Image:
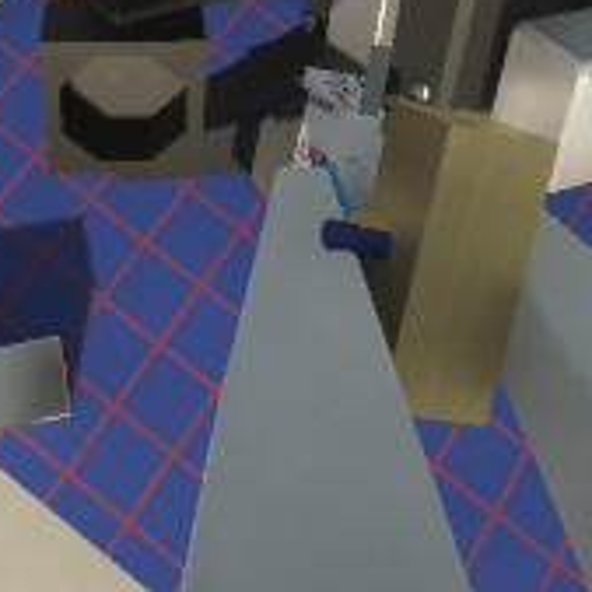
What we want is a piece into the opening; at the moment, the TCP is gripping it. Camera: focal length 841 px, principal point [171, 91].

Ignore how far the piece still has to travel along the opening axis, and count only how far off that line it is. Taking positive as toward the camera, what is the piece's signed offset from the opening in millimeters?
-6 mm
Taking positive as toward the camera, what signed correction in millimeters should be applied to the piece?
+6 mm
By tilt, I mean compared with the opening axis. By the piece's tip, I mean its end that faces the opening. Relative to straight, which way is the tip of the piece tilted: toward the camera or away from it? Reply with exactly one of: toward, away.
away
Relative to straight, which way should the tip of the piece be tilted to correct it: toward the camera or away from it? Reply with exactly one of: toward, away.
toward
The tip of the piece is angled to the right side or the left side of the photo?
It is angled to the left side.
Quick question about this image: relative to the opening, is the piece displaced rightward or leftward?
It's displaced rightward.
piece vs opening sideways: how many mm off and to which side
32 mm, right
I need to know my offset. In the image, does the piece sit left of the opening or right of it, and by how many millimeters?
Right of it, 32 mm
